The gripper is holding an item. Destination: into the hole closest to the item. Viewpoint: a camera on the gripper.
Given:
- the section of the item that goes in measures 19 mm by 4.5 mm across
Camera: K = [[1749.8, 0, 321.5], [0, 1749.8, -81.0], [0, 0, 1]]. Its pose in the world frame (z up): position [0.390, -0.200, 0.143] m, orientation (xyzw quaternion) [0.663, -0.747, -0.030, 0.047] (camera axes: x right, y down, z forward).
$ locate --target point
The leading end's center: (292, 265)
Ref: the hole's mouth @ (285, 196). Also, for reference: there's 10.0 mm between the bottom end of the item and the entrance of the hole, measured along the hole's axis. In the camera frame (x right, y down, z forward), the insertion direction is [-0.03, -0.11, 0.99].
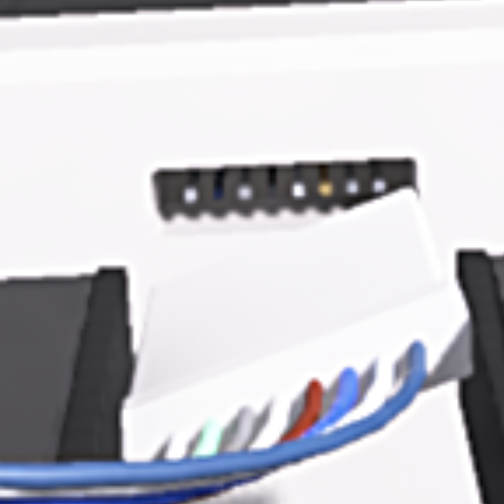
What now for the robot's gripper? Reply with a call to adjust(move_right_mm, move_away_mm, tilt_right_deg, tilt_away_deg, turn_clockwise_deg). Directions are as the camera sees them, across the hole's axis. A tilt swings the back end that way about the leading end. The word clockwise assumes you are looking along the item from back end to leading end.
adjust(-0.3, -2.1, 0, 0, 19)
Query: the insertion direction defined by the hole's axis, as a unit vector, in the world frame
[0.00, 0.00, -1.00]
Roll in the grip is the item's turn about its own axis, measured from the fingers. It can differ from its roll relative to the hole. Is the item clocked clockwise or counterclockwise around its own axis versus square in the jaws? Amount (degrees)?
counterclockwise, 19 degrees
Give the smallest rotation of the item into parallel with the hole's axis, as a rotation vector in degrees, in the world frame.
[0, 0, 0]
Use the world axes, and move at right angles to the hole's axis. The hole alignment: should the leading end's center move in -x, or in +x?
+x
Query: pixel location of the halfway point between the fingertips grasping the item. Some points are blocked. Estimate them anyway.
(294, 332)
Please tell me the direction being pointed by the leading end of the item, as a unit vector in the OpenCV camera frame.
[-0.03, -0.11, 0.99]
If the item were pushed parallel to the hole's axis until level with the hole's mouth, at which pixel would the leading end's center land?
(290, 224)
